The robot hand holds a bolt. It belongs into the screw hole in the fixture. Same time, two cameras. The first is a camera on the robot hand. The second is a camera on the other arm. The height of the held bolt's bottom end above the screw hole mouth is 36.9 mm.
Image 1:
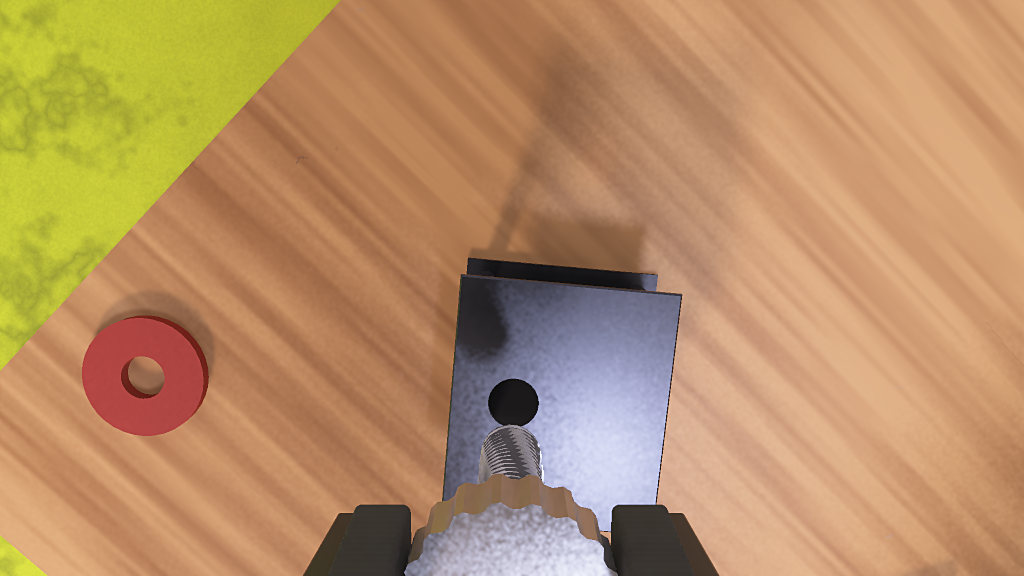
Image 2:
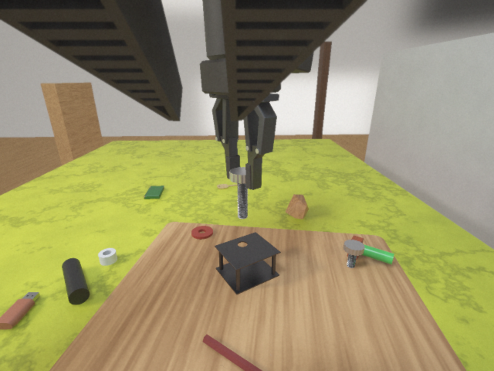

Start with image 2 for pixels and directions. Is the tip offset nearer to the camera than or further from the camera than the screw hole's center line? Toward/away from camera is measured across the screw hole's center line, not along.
Further
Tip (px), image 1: [510, 452]
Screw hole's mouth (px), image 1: [513, 403]
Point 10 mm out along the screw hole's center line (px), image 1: [513, 416]
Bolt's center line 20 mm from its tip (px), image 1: [510, 493]
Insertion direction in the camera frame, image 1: [0.00, -0.15, 0.99]
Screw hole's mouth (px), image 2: [242, 243]
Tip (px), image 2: [242, 216]
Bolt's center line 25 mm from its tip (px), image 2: [242, 197]
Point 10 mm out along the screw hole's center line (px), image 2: [242, 236]
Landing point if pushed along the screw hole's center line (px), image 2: [242, 243]
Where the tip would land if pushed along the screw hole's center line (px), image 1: [510, 398]
